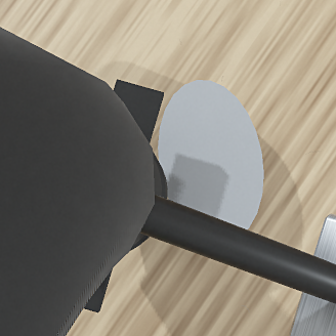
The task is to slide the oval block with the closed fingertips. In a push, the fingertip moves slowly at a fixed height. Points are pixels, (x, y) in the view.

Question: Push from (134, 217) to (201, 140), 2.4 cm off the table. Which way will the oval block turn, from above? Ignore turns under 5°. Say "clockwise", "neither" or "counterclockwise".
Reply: clockwise
